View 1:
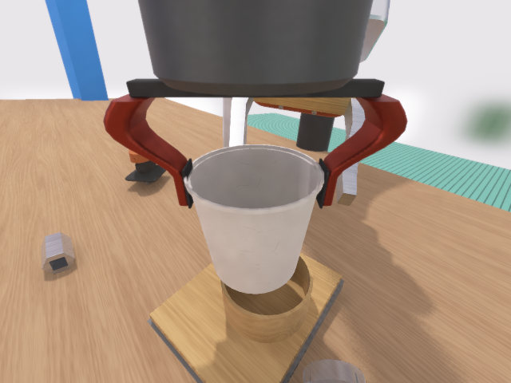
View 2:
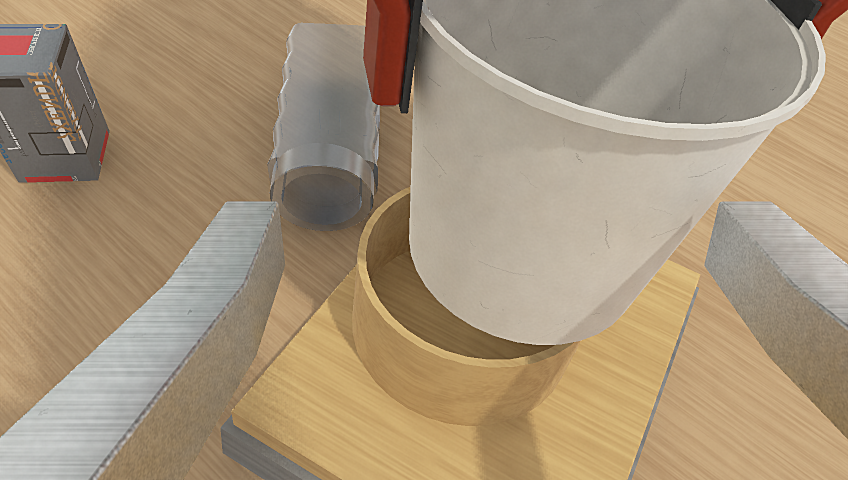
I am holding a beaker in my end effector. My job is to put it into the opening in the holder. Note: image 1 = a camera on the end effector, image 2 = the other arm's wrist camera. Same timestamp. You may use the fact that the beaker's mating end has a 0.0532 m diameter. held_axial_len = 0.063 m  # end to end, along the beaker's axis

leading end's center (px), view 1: (255, 256)
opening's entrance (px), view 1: (266, 272)
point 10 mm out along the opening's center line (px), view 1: (266, 262)
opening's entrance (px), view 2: (479, 261)
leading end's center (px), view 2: (523, 247)
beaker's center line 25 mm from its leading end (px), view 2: (552, 167)
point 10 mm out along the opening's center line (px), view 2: (487, 233)
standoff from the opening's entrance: 10.1 mm
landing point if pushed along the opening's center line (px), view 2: (513, 274)
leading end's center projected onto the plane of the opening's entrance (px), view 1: (255, 266)
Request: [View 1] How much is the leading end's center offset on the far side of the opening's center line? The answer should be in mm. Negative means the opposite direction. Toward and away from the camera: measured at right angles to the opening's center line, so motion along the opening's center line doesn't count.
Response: +4.6
